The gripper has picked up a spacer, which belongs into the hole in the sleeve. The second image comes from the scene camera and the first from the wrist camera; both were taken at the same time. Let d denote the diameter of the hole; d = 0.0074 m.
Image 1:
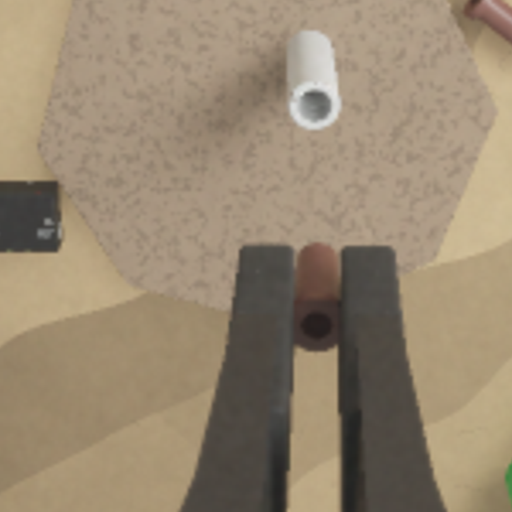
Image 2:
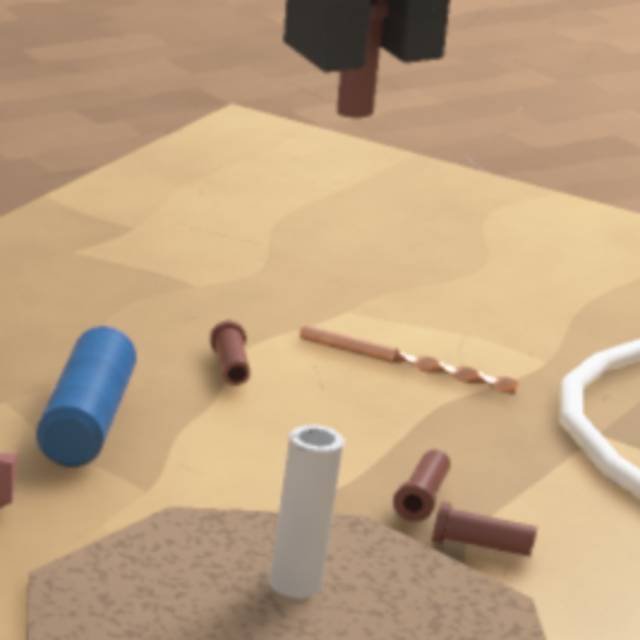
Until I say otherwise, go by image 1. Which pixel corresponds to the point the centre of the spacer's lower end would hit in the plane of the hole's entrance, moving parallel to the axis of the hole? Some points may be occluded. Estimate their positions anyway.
(306, 106)
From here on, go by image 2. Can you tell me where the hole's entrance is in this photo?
(316, 437)
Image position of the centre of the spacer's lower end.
(355, 111)
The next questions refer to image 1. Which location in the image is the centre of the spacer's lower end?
(317, 261)
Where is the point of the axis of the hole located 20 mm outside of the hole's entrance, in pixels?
(317, 143)
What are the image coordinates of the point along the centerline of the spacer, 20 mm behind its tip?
(316, 323)
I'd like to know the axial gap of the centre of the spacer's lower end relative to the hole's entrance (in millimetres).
68.7 mm
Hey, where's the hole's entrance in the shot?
(314, 106)
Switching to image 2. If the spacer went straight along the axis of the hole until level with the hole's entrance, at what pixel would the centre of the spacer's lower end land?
(308, 438)
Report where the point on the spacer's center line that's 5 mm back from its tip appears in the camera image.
(357, 85)
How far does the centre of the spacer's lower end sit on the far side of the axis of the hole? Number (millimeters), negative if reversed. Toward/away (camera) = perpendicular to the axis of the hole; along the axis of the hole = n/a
-0.7
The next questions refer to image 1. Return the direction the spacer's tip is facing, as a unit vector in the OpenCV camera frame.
[0.01, -0.45, 0.89]
